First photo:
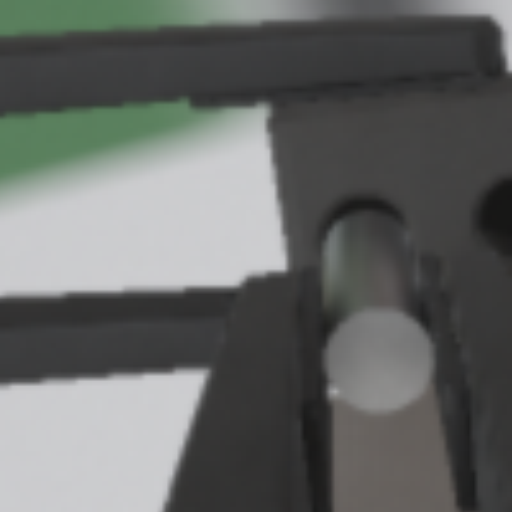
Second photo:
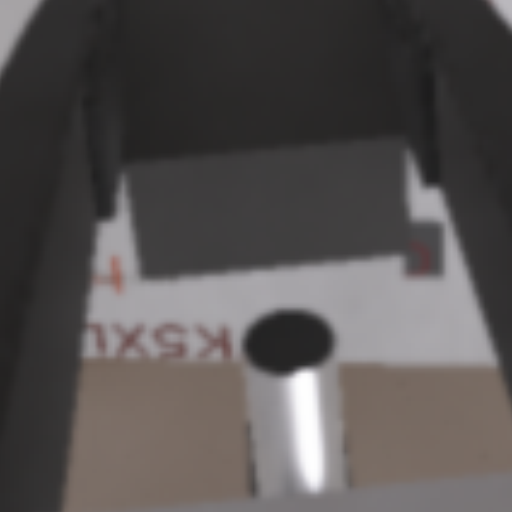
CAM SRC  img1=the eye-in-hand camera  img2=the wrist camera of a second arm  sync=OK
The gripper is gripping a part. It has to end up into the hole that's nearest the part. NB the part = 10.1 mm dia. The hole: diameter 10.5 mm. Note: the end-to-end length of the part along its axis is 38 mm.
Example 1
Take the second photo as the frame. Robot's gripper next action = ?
Shift the part 3.0 mm left. Then guide it straight in.
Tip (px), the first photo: [368, 254]
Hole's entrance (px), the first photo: [367, 240]
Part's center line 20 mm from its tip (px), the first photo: [373, 304]
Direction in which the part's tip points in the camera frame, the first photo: [-0.02, -0.32, 0.95]
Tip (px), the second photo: [288, 341]
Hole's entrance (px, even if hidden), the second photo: [247, 218]
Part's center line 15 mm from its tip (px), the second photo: [297, 438]
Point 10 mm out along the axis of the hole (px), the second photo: [254, 291]
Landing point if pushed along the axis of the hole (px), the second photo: [276, 215]
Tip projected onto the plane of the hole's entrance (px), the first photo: [364, 216]

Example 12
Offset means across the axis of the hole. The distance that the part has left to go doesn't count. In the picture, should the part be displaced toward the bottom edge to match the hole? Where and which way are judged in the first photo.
Yes

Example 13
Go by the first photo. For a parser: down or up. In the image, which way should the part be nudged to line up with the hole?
down
